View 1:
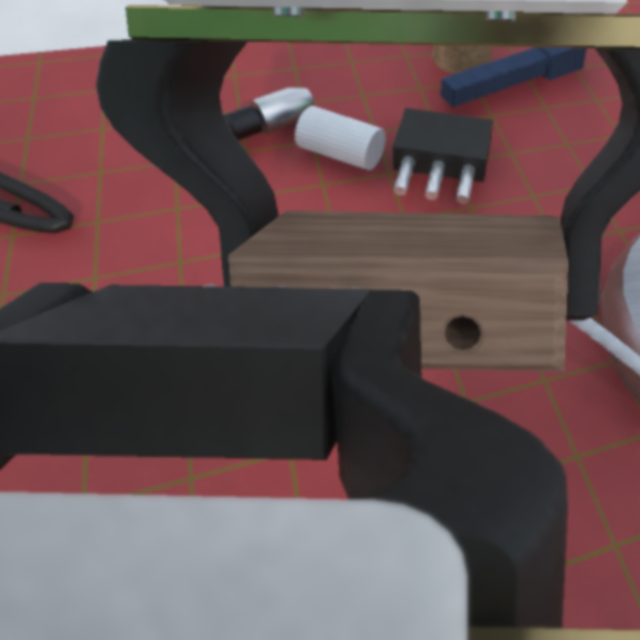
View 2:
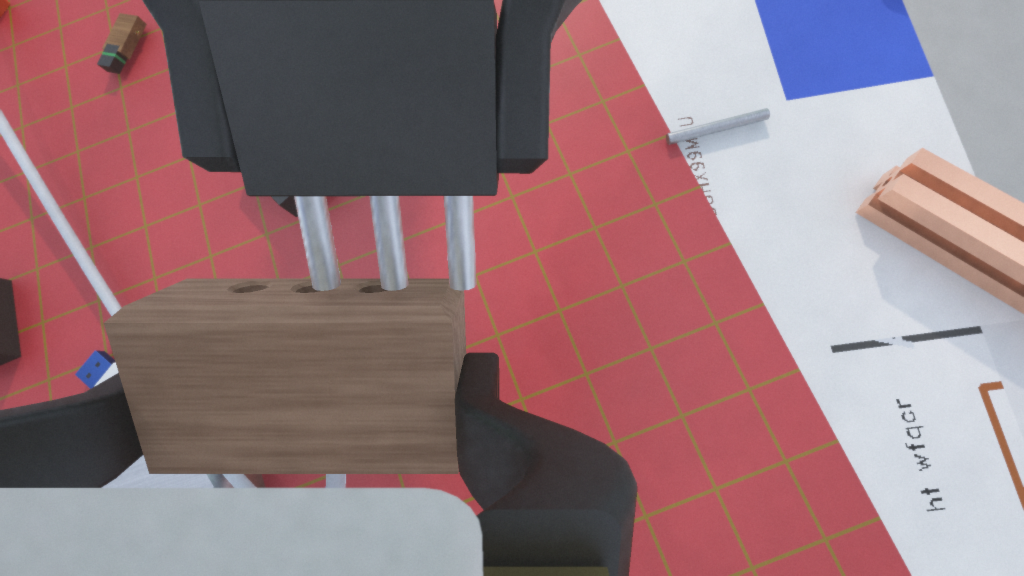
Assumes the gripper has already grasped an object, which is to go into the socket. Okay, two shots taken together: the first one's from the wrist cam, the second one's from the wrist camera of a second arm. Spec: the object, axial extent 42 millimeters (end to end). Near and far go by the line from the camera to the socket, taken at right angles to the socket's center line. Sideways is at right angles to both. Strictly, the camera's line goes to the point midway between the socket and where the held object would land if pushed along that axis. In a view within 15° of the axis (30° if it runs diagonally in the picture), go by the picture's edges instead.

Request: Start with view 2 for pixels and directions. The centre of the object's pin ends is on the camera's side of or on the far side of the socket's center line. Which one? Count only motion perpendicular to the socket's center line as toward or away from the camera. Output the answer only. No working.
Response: Camera's side

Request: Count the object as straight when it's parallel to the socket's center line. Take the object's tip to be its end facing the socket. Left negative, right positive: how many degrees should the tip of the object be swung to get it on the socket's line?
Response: -2°

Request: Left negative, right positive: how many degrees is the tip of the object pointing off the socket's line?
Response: 2°

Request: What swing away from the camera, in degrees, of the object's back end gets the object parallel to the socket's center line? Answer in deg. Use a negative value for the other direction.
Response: 6

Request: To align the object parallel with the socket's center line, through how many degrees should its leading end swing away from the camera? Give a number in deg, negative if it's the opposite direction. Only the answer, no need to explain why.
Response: -6
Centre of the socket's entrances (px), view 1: (392, 333)
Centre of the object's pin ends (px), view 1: (282, 299)
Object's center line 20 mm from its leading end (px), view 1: (235, 336)
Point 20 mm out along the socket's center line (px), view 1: (368, 390)
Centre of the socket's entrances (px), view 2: (312, 286)
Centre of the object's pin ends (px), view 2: (395, 285)
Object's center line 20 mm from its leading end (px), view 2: (381, 170)
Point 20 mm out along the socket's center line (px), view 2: (297, 180)
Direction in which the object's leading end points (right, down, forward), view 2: [0.00, 0.91, 0.42]
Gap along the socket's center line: 2.5 mm
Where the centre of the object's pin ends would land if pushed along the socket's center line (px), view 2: (396, 298)
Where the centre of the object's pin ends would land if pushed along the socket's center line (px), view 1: (287, 293)

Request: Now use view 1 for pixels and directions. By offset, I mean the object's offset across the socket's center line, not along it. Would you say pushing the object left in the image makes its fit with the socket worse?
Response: Yes

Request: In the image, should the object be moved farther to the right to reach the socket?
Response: Yes
